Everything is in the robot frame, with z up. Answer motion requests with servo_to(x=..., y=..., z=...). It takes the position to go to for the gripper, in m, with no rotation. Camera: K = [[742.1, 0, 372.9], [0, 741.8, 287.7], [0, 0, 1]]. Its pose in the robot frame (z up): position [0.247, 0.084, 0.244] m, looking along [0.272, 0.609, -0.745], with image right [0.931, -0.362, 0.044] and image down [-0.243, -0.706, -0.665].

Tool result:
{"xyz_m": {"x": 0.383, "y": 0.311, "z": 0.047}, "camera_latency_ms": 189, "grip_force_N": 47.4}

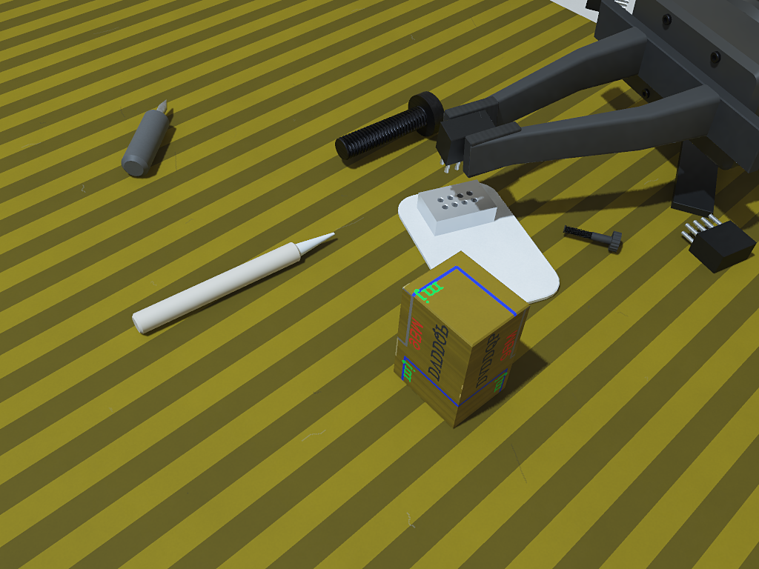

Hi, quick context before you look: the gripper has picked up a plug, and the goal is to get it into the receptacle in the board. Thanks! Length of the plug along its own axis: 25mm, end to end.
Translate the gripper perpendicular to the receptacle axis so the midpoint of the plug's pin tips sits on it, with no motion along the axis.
servo_to(x=0.384, y=0.309, z=0.047)

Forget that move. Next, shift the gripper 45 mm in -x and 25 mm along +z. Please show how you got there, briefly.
Now at {"x": 0.383, "y": 0.311, "z": 0.047}
Move by {"x": -0.045, "y": 0.000, "z": 0.025}
x: 0.383 - 0.045 = 0.338
y: 0.311 + 0.000 = 0.311
z: 0.047 + 0.025 = 0.072
Answer: servo_to(x=0.338, y=0.311, z=0.072)
